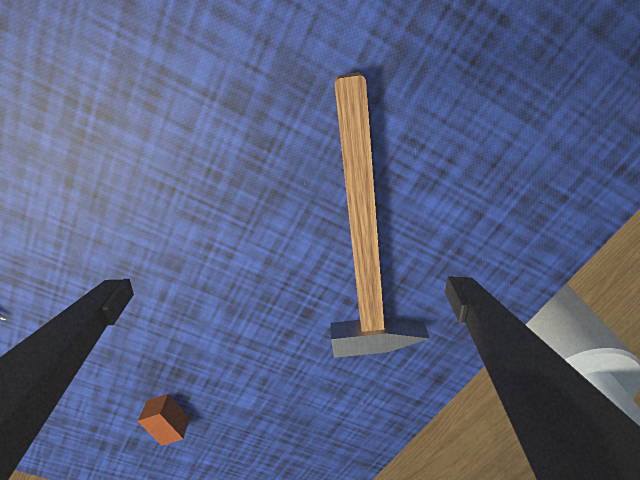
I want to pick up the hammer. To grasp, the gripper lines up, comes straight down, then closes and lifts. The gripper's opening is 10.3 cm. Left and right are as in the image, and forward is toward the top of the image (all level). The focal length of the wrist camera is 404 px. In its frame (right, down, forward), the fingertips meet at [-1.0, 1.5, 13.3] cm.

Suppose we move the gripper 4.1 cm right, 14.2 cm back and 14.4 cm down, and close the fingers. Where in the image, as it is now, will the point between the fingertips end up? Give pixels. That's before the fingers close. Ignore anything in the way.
[357, 326]

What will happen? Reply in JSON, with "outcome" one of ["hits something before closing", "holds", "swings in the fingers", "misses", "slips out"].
{"outcome": "holds"}

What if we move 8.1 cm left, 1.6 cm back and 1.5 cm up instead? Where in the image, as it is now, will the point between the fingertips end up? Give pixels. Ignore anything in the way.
[32, 355]

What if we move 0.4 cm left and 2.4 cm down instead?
[281, 249]

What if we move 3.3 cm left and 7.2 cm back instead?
[214, 428]

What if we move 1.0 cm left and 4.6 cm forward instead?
[245, 147]

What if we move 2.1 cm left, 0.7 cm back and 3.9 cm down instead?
[246, 244]

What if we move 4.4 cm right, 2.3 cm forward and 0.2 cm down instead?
[430, 218]

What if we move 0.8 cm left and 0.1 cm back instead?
[265, 288]

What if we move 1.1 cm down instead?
[291, 266]
